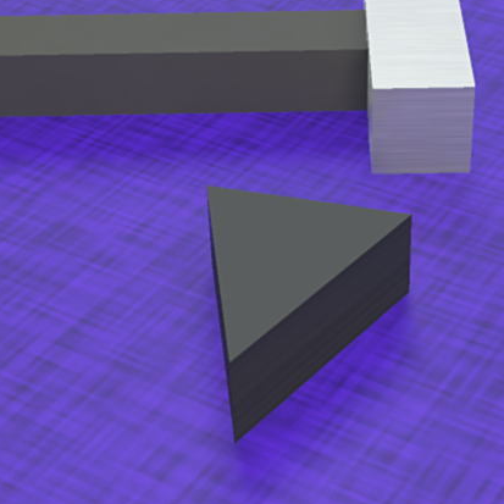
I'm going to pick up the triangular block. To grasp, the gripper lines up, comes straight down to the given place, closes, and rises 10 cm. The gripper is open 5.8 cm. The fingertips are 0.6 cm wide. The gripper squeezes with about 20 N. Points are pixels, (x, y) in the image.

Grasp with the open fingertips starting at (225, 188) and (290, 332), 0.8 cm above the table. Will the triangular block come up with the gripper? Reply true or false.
false
